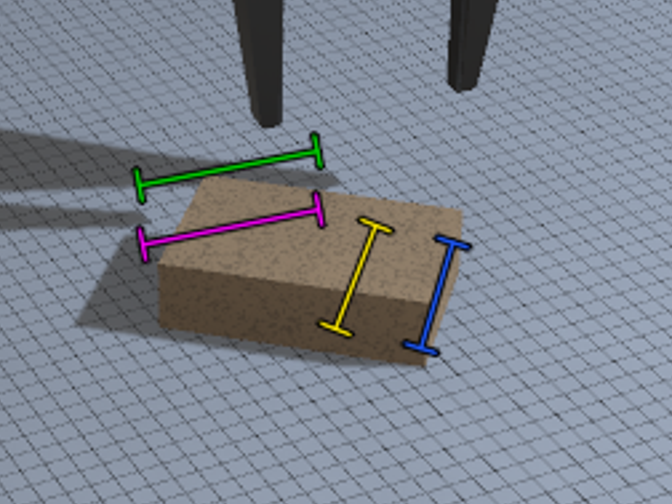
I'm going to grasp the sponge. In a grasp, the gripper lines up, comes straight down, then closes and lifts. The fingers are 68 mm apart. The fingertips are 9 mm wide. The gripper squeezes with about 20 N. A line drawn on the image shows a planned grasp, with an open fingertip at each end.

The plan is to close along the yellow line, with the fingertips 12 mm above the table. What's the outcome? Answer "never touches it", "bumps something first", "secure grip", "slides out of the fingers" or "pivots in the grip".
secure grip
